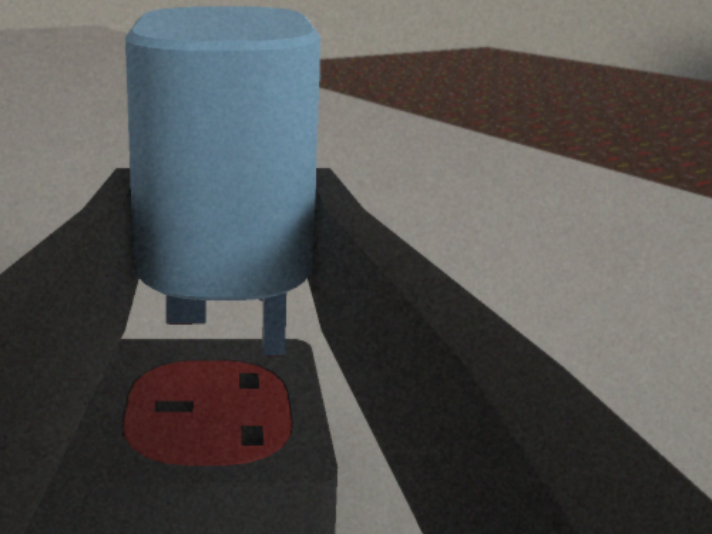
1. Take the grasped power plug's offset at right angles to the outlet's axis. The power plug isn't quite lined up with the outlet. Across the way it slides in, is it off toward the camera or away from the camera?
toward
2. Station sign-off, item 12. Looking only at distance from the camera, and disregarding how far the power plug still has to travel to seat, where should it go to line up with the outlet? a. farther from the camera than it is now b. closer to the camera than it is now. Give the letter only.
a
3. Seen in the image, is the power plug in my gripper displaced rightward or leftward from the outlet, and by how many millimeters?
Rightward, 3.4 mm
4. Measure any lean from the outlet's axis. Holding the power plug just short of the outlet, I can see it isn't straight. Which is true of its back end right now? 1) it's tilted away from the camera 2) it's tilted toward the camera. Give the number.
2
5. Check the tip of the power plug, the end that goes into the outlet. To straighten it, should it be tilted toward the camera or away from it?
Toward the camera
